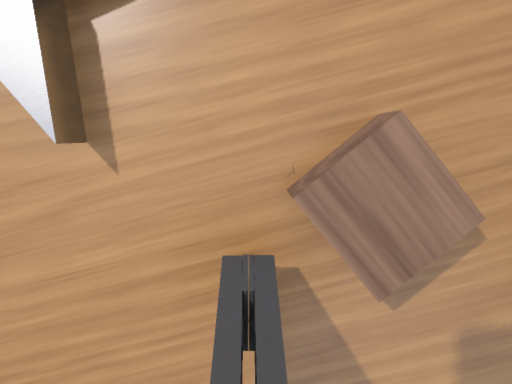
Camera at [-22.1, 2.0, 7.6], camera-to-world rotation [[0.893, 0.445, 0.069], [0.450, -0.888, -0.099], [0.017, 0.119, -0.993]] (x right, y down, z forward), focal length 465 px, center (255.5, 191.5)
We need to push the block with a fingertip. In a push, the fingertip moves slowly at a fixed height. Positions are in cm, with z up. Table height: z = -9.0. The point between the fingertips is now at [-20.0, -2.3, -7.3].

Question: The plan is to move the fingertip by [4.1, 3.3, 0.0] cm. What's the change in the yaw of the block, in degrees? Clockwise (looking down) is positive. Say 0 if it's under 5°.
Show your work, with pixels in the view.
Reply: The push goes from [248, 283] to [405, 249].
In the view, it goes mostly right.
The center of mass is at [378, 203]. Projected to the push's height, it's at [382, 205].
The push's line passes below the center of mass.
Pushing right, below the center of mass, turns it counterclockwise.
Answer: -41
